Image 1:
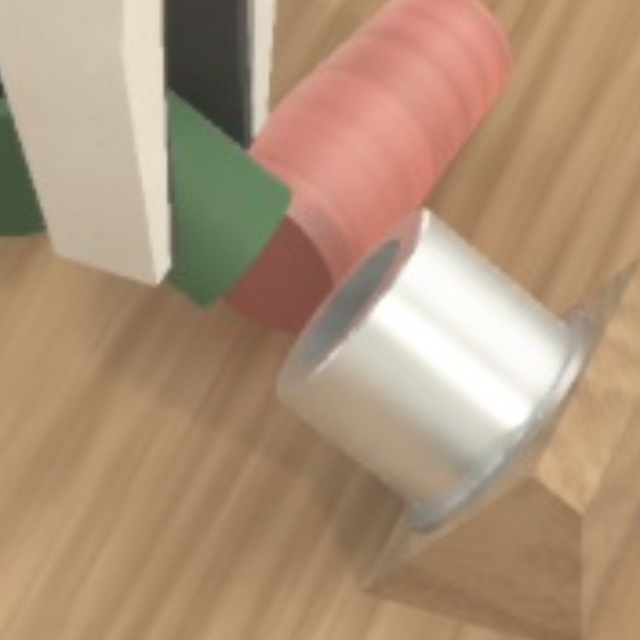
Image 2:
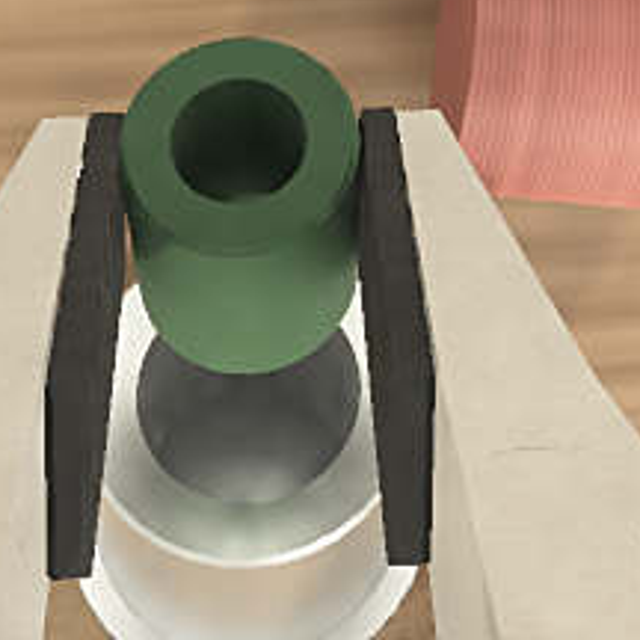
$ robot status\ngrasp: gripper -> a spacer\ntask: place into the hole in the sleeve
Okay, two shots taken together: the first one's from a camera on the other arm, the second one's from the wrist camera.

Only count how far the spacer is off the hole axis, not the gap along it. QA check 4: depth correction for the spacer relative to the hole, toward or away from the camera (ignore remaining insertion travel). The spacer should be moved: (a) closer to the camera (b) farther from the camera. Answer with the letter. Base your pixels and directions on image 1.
a
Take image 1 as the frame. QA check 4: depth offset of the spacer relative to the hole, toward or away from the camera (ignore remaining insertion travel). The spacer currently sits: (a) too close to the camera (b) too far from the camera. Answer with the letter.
b
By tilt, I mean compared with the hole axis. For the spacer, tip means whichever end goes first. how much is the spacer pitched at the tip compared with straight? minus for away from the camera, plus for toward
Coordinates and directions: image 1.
-2°
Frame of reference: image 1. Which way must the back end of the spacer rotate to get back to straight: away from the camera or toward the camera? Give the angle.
Away from the camera, 2°
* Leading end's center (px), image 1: (244, 247)
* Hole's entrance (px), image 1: (348, 301)
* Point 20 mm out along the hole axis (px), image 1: (193, 174)
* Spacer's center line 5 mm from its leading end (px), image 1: (206, 216)
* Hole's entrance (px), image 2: (249, 389)
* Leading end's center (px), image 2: (249, 265)
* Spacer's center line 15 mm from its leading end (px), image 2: (240, 161)
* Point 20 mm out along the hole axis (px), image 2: (247, 256)
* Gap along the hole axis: 11.1 mm
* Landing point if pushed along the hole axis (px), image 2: (249, 337)
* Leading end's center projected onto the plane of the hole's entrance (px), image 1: (329, 316)
